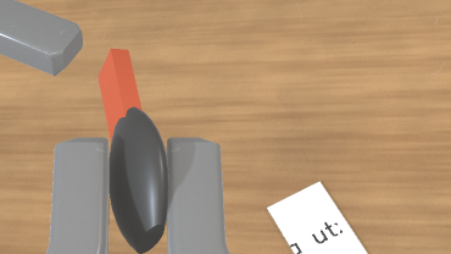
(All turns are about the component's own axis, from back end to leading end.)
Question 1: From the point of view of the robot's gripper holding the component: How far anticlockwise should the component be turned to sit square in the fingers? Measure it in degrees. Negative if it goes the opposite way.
19

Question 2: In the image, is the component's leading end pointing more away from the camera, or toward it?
Away

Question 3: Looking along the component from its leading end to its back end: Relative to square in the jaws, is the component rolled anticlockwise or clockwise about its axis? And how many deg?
Anticlockwise, 19°

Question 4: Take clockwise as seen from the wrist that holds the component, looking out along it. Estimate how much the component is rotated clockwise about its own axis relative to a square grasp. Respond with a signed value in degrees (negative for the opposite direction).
19

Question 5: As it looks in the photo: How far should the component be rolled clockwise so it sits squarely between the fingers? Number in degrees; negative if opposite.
-19
